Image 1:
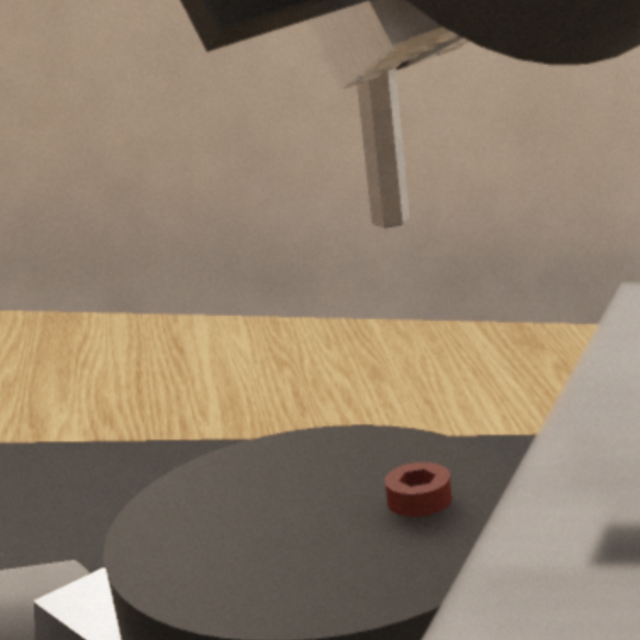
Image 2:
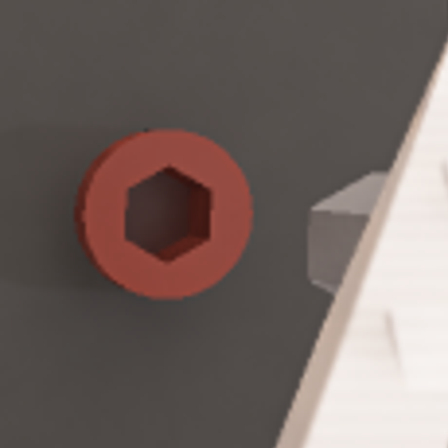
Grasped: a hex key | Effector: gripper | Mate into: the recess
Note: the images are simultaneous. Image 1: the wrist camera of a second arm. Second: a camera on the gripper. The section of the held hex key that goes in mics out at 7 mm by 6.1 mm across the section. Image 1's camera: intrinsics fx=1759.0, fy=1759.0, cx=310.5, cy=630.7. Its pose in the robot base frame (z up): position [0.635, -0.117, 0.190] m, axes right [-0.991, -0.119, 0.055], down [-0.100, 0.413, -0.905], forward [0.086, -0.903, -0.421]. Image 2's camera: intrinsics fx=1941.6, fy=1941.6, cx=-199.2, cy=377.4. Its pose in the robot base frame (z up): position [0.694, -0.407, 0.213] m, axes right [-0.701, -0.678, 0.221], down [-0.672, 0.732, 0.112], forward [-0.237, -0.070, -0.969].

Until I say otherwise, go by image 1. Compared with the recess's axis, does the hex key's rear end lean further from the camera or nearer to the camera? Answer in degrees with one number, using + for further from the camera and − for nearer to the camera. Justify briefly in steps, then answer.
If it were straight, the hex key would be seen about 70° from end-on
It's seen about 70° from end-on
Its rear end leans 70 - 70 = 0°
=> 0
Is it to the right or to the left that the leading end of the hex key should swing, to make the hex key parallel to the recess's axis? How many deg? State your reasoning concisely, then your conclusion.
Leading end at (390, 222)
20 mm back along its center line: (379, 112)
If it were straight, that would be at (379, 112)
The difference has a component of 0.0 px to the left
At about 5.72 px/mm, that's 0.0 / 5.72 = 0.0 mm
Its rear end leans asin(0.0 / 20) = 0° that way
=> 0°
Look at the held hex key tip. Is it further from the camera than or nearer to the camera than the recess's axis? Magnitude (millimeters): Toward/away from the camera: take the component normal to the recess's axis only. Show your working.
Leading end at (390, 222), recess at (417, 477)
Gap along the axis ≈ 52.5 mm
Pushed straight in, it lands at (417, 477)
Its miss has a component of 0.4 px further from the camera
Scale that way ≈ 2.38 px/mm
Offset = 0.4 / 2.38 = 0.2 mm
=> further, 0.2 mm
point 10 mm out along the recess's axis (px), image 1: (412, 432)
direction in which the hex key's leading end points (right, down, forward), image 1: [0.12, 0.84, 0.54]
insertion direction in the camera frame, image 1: [0.12, 0.84, 0.54]
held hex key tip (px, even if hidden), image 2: (366, 243)
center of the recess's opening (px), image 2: (168, 214)
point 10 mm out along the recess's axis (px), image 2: (194, 219)
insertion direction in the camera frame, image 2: [0.00, -0.11, 0.99]
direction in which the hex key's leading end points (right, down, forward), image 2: [0.00, -0.11, 0.99]
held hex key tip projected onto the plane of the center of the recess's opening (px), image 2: (169, 212)
